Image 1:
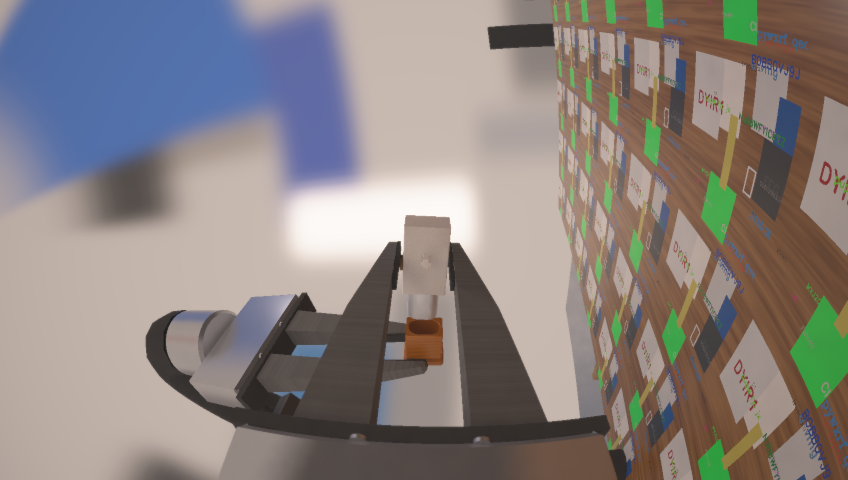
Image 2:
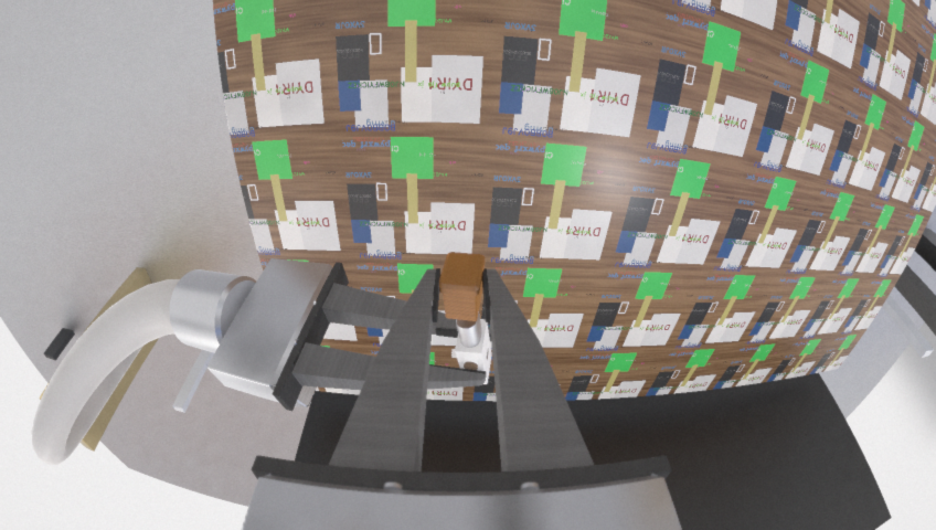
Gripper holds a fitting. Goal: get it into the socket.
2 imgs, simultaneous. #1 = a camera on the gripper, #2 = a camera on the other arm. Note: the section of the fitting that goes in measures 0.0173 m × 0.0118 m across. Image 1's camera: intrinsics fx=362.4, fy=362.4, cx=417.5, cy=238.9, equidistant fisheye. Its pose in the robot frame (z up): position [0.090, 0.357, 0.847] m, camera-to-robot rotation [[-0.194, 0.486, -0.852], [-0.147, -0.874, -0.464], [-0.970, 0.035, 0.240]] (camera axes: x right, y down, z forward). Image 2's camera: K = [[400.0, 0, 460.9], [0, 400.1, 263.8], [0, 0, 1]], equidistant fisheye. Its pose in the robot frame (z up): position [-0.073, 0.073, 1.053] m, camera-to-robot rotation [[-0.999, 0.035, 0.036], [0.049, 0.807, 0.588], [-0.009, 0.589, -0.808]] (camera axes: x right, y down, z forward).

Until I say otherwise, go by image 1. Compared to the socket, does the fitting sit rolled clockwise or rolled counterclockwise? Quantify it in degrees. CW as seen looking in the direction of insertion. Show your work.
Across its leading end, its midline runs from (408, 313) to (435, 314)
Matched to the socket, that would run from (408, 313) to (435, 314)
So it's rolled about 0°
Answer: 0°
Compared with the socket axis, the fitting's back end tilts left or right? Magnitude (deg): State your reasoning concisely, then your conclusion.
Leading end at (422, 313)
50 mm back along its center line: (426, 236)
If it were straight, that would be at (423, 239)
The difference has a component of 3.2 px right
At about 1.95 px/mm, that's 3.2 / 1.95 = 1.6 mm
Its back end leans asin(1.6 / 50) = 2° that way, so its leading end points left
Answer: right, 2°
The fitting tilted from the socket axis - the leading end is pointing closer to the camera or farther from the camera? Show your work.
Leading end at (422, 313)
50 mm back along its center line: (426, 236)
If it were straight, that would be at (423, 239)
The difference has a component of 3.8 px farther from the camera
At about 0.96 px/mm, that's 3.8 / 0.96 = 4.0 mm
Its back end leans asin(4.0 / 50) = 5° that way, so its leading end points closer to the camera
Answer: closer
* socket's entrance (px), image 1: (424, 326)
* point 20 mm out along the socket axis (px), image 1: (425, 300)
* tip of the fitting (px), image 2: (467, 316)
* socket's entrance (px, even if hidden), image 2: (464, 303)
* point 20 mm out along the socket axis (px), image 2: (466, 325)
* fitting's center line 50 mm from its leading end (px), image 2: (476, 361)
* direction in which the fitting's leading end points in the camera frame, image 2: [-0.13, -0.69, -0.72]
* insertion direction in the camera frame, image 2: [-0.05, -0.70, -0.71]
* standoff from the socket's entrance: 9.0 mm
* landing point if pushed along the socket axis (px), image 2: (466, 305)
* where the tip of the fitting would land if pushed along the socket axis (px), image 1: (421, 324)
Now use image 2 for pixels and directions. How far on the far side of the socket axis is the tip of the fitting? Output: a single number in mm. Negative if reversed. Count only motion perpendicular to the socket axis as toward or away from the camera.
-1.8
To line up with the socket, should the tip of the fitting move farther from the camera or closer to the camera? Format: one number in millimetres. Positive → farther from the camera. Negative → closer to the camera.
1.8
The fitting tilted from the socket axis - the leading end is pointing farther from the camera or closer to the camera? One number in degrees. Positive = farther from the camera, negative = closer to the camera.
-1
